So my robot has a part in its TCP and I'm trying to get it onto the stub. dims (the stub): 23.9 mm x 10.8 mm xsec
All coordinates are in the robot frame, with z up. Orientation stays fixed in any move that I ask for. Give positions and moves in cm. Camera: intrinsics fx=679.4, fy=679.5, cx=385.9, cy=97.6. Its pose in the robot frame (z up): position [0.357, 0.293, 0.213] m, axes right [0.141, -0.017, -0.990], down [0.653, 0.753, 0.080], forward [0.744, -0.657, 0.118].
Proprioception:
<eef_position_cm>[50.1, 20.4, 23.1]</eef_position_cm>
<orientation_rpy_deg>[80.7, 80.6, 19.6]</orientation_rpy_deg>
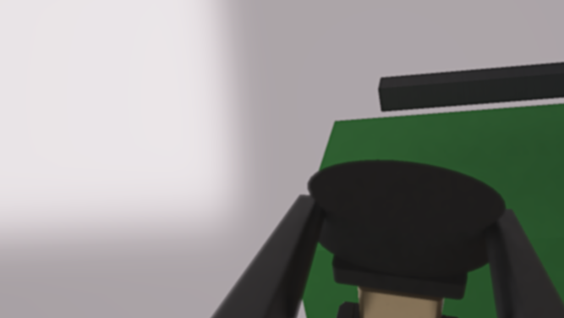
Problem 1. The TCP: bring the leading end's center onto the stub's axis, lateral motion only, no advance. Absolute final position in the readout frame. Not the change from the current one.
[50.1, 20.4, 23.1]
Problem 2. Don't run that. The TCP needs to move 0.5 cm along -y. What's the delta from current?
[0.0, -0.5, 0.0]
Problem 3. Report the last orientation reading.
[80.7, 80.6, 19.6]
